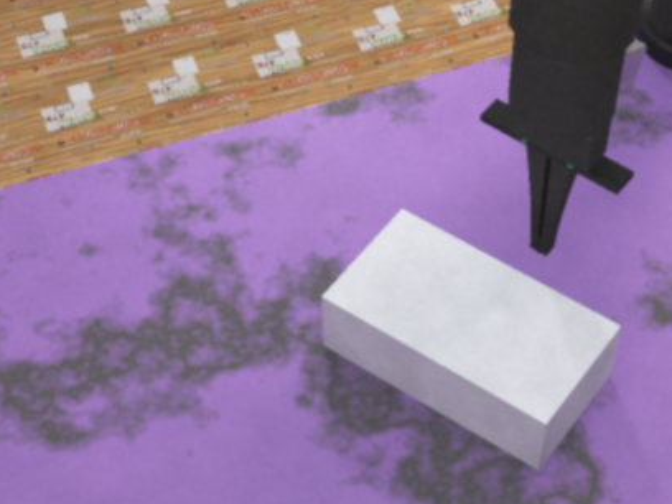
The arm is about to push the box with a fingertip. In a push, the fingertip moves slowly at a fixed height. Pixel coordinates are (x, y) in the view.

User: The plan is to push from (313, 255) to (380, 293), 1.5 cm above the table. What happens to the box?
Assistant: It slides along with almost no turn.

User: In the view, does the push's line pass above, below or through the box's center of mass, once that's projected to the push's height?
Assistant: Through it

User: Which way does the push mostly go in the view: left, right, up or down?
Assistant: right
